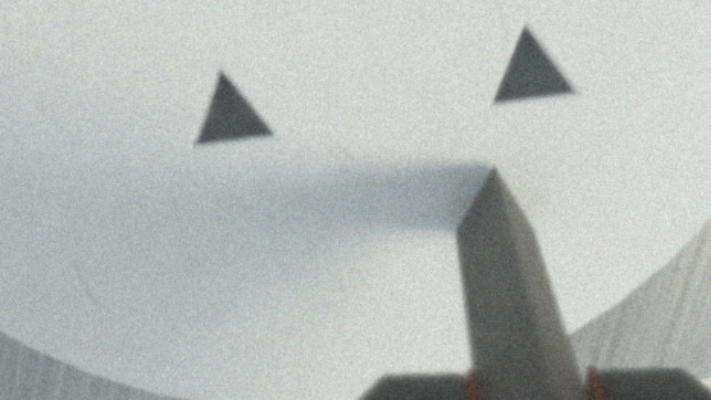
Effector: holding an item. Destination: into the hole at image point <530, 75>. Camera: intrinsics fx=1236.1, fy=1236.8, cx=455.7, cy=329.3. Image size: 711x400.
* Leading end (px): [494, 209]
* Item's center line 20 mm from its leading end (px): [510, 275]

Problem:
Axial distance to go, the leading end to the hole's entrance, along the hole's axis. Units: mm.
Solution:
Can't tell exactly when looking along the axis: about 0 to 8 mm. A side view would help.
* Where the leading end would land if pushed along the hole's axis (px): [494, 208]

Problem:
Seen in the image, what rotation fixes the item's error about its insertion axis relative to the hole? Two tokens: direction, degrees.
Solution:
anticlockwise 7

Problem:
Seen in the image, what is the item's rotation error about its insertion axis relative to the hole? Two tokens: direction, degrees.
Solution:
clockwise 7

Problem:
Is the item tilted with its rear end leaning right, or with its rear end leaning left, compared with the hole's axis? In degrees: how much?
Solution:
Right, 3 degrees

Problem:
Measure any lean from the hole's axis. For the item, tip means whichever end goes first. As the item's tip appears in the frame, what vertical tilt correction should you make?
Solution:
Tip tilted down

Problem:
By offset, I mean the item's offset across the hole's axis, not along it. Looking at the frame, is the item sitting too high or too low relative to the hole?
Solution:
Too low

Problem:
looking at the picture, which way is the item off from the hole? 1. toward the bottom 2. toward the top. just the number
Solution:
1
